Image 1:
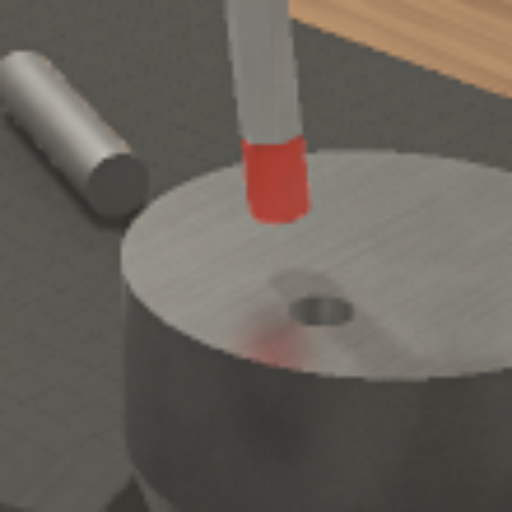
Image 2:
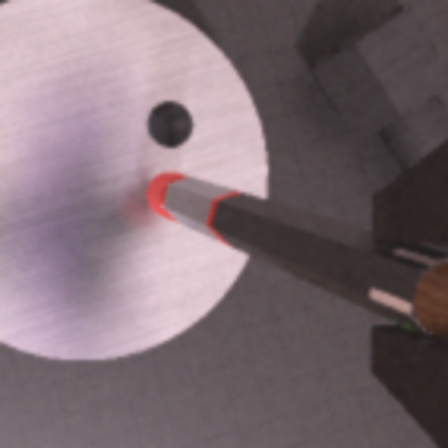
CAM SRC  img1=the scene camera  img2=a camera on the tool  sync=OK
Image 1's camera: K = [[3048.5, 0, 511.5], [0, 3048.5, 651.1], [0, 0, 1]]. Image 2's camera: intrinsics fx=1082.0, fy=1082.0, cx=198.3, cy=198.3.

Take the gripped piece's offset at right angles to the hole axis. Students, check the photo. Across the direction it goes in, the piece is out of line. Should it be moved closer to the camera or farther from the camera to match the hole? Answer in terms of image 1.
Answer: Closer
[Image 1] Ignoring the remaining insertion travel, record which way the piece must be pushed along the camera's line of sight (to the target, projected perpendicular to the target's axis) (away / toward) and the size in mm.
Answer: Toward, 14.4 mm
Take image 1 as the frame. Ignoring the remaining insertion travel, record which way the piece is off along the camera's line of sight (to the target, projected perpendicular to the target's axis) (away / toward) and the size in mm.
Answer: Away, 14.4 mm
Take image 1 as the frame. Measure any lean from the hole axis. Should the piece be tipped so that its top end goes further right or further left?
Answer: right
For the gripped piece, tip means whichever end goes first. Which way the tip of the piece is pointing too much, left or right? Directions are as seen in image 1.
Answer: It points too much to the right.
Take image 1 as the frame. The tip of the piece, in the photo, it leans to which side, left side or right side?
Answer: right
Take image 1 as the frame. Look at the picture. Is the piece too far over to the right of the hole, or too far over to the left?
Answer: left
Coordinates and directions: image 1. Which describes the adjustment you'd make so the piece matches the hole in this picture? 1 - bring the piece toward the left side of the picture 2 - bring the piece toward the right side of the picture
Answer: 2
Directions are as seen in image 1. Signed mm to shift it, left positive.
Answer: -6.8 mm
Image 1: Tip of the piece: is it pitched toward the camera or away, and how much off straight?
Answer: Toward, 4°
